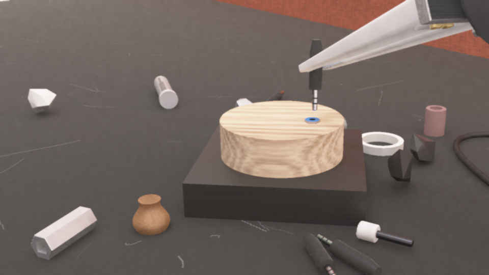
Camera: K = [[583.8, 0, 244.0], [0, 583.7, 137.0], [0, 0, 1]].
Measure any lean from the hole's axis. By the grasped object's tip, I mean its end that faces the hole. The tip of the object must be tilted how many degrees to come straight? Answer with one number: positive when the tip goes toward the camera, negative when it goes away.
-6°

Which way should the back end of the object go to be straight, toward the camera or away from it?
Toward the camera, by 6°.

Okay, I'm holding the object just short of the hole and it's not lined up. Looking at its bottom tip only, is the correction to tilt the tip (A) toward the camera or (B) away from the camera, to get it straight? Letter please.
B

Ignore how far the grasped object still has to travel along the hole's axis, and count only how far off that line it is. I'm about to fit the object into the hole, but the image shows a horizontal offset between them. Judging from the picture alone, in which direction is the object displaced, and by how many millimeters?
Right, 1.3 mm.

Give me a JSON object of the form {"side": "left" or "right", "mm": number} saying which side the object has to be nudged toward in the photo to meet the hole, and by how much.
{"side": "left", "mm": 1.3}

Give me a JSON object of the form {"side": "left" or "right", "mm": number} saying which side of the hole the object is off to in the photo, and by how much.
{"side": "right", "mm": 1.3}
